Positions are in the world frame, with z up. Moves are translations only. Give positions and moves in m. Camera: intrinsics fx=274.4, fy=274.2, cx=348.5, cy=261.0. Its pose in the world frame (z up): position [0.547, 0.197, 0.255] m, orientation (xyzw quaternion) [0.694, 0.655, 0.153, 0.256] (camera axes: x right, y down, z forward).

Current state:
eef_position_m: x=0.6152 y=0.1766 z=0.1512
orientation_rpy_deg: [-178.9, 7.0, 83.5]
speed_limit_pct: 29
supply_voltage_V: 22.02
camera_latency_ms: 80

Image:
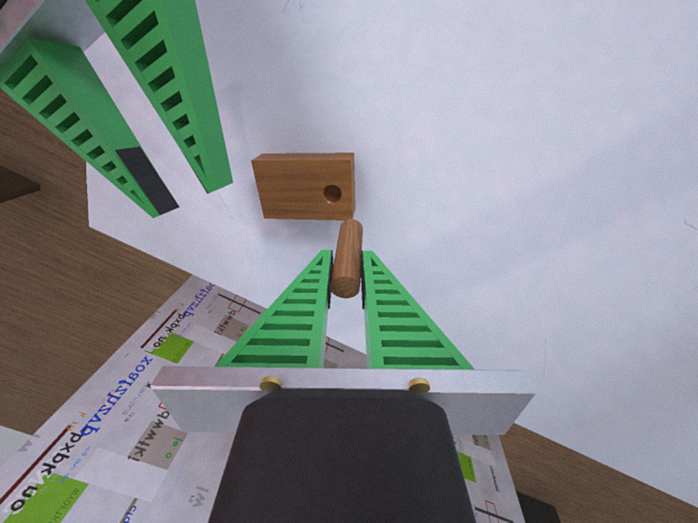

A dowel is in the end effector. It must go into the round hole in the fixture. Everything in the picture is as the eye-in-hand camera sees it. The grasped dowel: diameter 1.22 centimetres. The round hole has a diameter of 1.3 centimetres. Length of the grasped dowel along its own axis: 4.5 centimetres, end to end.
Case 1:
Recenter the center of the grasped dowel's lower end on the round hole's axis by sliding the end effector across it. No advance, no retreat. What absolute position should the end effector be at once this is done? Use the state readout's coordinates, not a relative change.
x=0.6184 y=0.1544 z=0.1512
